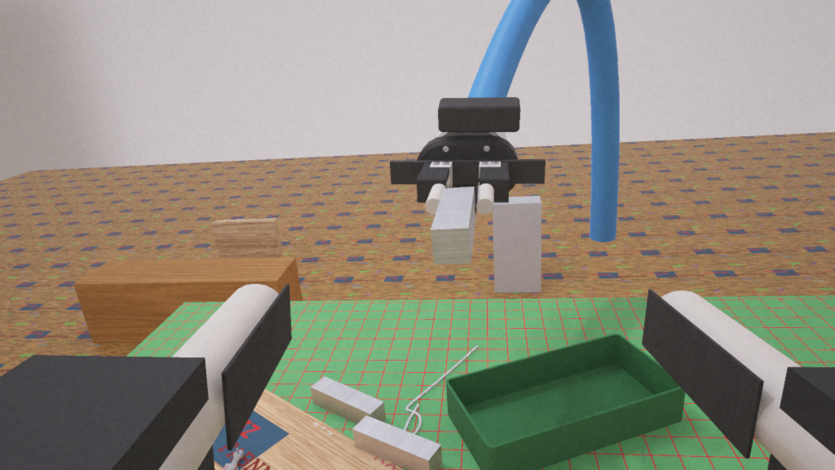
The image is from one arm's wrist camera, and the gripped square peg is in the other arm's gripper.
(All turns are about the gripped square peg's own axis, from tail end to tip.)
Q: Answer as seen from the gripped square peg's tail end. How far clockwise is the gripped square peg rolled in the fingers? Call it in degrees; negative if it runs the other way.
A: +4
